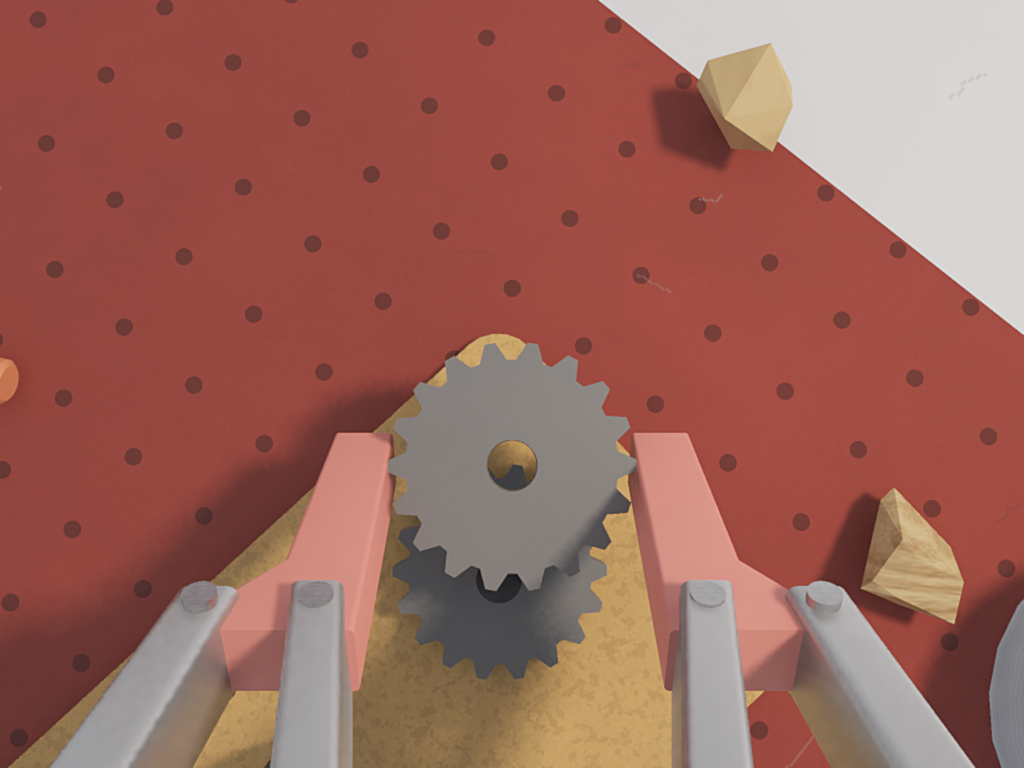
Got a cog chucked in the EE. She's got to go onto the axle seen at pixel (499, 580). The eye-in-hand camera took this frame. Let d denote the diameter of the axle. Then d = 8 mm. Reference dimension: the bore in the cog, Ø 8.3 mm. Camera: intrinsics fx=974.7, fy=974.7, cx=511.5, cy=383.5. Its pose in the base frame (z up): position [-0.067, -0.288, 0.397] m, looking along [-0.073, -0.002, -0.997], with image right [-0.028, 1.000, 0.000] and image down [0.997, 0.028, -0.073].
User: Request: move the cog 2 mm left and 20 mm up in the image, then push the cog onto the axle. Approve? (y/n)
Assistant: No. That move goes the wrong way. Move the cog 2 mm left and 20 mm down in the image. Then guide it straight on.
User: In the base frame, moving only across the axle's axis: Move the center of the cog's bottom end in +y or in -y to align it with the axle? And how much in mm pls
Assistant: -y, 2 mm
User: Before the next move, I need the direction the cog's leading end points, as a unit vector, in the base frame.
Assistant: [0.00, 0.00, -1.00]
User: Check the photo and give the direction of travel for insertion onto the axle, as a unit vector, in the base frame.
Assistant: [0.00, 0.00, -1.00]
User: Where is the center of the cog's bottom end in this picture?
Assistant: [512, 465]
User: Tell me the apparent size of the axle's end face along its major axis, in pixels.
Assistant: 46 px
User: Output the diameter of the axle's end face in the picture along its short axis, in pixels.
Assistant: 46 px
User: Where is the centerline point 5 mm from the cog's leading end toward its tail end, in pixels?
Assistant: [511, 465]
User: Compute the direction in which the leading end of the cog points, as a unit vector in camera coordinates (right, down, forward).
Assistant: [0.00, 0.07, 1.00]
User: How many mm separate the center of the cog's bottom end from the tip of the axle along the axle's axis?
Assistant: Can't tell exactly when looking along the axis: roughly 0 to 13 mm. A side view would help.
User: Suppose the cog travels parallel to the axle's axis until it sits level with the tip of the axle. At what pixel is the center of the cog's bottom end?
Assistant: [512, 464]
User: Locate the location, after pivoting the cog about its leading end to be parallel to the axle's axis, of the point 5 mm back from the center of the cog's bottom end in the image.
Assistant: [512, 465]
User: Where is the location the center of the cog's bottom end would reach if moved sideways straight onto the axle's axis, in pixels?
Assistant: [498, 584]
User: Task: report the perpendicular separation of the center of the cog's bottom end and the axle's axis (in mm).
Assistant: 20 mm
